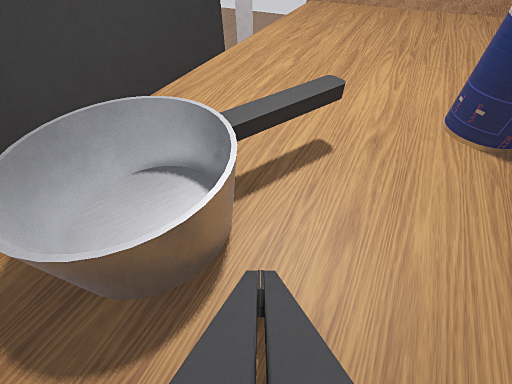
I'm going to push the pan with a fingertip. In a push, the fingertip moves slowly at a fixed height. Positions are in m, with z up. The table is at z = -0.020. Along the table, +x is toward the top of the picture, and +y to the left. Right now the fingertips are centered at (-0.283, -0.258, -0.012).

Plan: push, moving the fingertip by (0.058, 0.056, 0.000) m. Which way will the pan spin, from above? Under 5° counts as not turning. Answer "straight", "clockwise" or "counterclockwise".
counterclockwise
